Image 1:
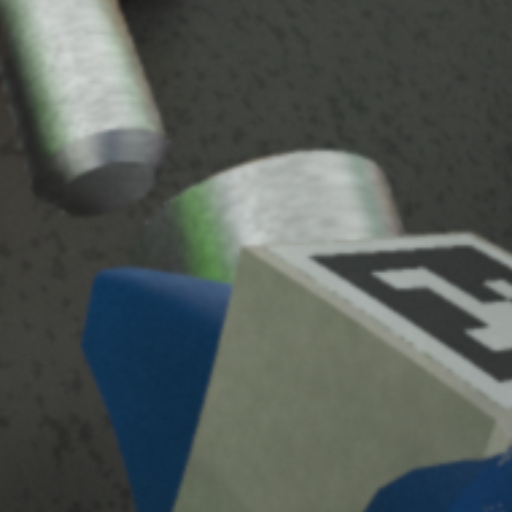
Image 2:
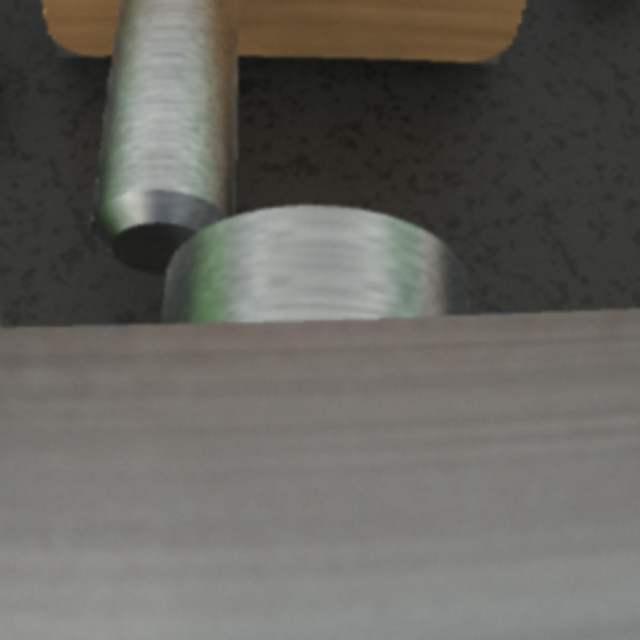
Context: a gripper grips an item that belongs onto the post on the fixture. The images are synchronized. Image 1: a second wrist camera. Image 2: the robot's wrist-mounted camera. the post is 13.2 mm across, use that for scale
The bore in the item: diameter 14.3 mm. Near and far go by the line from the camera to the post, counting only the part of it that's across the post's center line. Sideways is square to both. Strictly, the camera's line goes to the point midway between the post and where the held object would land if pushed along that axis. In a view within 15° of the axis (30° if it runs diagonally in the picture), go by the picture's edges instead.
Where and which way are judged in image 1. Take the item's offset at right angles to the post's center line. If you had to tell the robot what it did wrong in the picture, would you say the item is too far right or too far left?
I'd say it's too far right.
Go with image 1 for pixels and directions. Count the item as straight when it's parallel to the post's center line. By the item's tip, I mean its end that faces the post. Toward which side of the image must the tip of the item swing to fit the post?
Left
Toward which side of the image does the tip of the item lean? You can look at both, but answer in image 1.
Right
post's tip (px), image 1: (106, 189)
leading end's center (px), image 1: (258, 228)
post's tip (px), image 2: (161, 249)
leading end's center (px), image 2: (316, 287)
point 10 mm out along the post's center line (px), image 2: (155, 349)
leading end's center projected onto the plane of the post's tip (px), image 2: (314, 235)
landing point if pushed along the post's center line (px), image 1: (241, 177)
